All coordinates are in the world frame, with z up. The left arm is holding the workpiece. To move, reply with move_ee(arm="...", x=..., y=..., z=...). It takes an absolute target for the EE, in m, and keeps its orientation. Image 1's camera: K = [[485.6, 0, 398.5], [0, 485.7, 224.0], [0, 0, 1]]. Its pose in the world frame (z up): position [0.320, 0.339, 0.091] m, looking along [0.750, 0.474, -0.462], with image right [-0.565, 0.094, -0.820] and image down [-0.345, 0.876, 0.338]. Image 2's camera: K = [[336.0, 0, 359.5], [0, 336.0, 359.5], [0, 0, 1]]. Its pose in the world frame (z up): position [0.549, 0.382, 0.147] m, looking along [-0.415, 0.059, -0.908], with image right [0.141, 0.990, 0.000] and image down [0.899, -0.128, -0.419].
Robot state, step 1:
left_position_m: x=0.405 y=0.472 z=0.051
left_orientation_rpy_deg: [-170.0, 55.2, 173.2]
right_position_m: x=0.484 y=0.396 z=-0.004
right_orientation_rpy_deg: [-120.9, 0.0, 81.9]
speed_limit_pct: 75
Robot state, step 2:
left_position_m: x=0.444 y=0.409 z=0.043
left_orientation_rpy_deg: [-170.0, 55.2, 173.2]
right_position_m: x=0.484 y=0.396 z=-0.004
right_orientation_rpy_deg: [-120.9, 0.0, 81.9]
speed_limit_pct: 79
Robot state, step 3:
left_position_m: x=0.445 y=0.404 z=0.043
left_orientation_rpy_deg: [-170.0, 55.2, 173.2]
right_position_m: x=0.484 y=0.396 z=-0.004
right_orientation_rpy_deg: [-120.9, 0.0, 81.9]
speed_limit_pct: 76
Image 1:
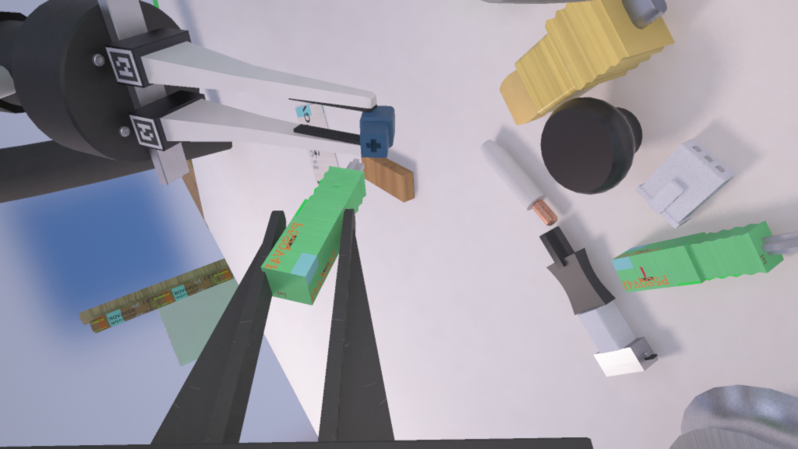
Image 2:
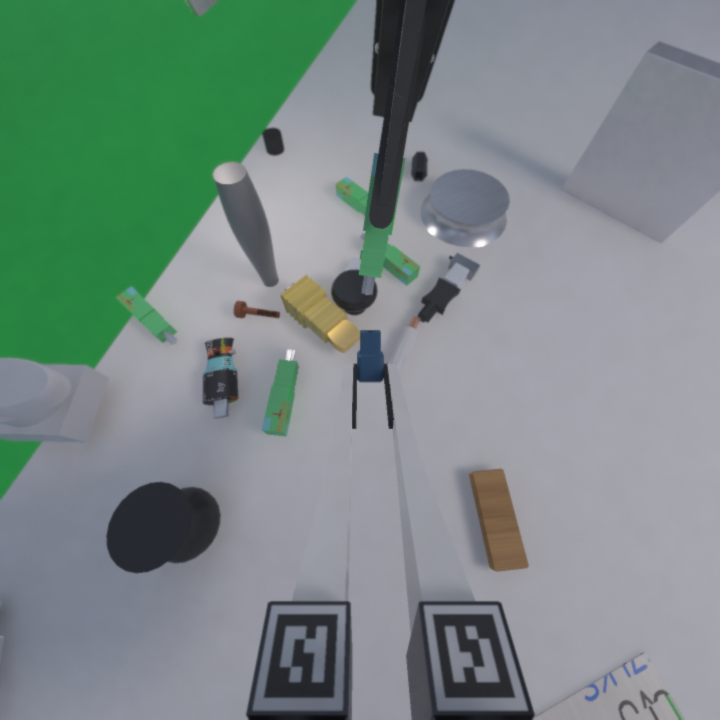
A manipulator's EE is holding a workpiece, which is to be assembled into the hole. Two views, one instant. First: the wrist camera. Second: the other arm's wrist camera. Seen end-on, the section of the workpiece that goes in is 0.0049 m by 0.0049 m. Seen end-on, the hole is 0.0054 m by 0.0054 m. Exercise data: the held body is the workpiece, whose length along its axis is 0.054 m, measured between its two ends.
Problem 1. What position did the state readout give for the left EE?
x=0.445 y=0.404 z=0.043
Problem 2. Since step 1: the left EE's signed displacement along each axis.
x=0.040 y=-0.068 z=-0.008
